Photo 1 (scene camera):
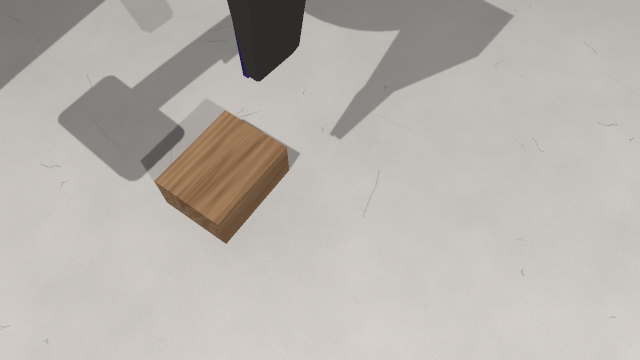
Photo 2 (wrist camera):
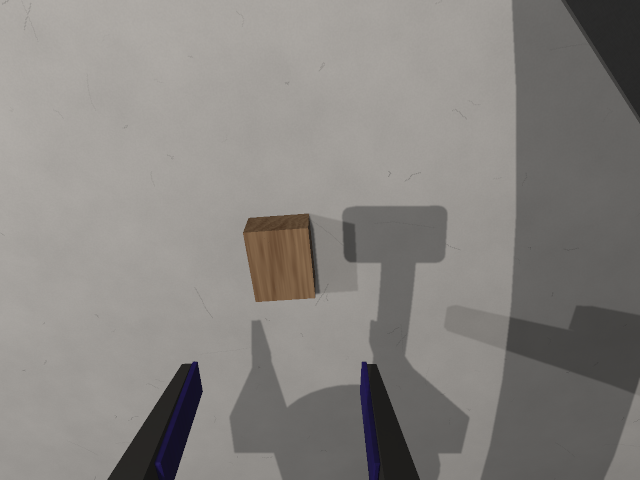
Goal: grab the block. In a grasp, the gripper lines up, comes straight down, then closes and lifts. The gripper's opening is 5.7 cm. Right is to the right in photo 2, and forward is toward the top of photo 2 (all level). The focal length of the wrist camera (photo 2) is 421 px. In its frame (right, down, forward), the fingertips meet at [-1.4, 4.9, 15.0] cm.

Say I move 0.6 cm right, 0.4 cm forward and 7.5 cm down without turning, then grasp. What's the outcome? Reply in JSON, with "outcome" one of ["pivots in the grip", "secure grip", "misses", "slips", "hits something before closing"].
{"outcome": "secure grip"}

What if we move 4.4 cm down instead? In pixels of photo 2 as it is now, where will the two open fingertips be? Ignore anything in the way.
[225, 302] and [352, 303]

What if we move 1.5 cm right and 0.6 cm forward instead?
[241, 363] and [404, 364]

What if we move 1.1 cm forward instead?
[196, 352] and [362, 352]

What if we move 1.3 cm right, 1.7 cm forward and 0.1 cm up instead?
[232, 340] and [402, 340]

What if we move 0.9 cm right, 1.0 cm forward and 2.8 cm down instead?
[238, 305] and [379, 305]

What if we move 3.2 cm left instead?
[111, 376] and [271, 376]

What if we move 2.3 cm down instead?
[215, 333] and [355, 333]
